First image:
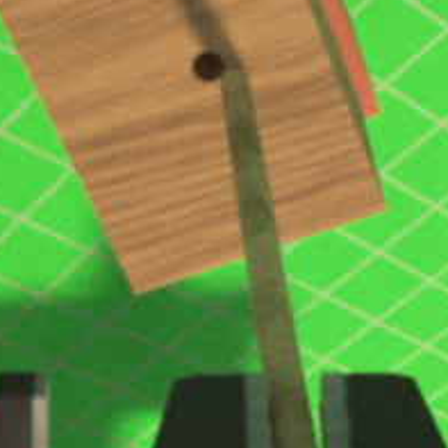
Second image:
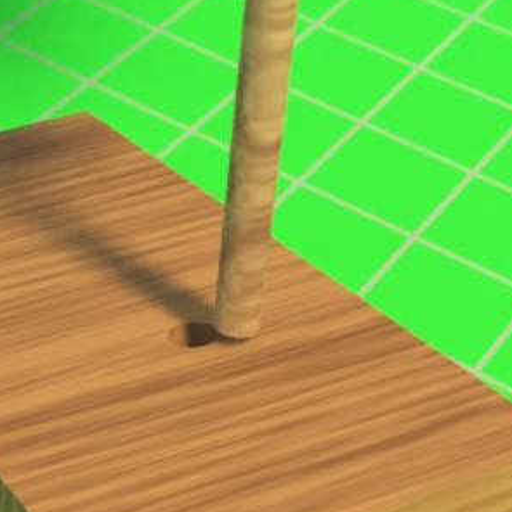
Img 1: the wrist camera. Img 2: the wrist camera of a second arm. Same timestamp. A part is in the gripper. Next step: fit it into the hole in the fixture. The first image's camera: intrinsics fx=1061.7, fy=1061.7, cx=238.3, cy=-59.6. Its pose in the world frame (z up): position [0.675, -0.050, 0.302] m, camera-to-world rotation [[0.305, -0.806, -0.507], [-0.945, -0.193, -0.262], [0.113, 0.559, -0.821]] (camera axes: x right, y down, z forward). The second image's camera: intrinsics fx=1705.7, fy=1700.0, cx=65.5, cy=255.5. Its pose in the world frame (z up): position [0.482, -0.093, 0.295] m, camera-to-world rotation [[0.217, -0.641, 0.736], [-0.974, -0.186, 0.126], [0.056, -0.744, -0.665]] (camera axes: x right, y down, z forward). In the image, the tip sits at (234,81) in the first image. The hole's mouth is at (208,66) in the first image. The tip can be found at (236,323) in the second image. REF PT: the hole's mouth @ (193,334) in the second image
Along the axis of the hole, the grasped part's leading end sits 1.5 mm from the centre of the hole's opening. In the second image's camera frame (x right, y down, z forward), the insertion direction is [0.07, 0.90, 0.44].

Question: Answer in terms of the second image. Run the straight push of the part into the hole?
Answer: No. Tilt the part's tail end 6° left and 8° away from the camera, pivoting on its tip. Shift the part 4 mm left and 1 mm away from the camera. Then guide it straight in.
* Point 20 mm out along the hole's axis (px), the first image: (204,138)
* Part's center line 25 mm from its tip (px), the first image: (255,206)
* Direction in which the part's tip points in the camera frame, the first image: [-0.10, -0.45, 0.89]
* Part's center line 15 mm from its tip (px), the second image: (252,174)
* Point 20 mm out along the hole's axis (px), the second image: (183,118)
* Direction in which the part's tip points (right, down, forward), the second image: [-0.03, 0.82, 0.57]
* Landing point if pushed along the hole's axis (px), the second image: (237,338)
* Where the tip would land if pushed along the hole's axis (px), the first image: (234,76)
